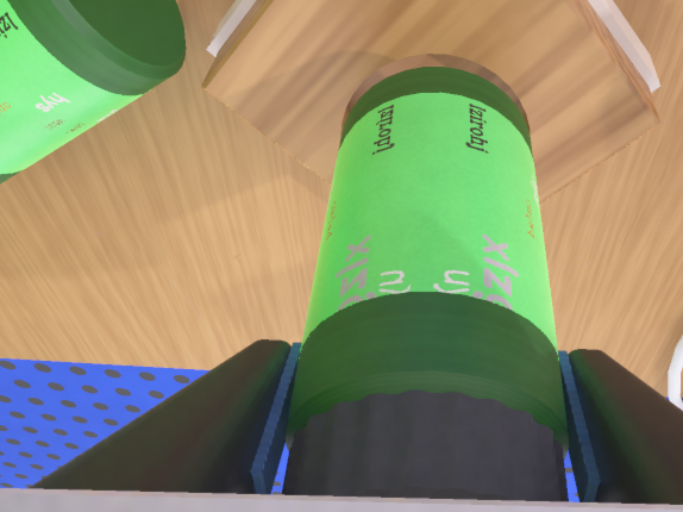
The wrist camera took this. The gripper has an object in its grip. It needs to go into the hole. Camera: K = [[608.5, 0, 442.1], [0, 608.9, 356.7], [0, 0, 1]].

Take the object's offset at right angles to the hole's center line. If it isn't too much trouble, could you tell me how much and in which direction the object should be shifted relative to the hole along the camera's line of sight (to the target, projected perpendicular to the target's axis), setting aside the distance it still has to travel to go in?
10.8 mm away from the camera
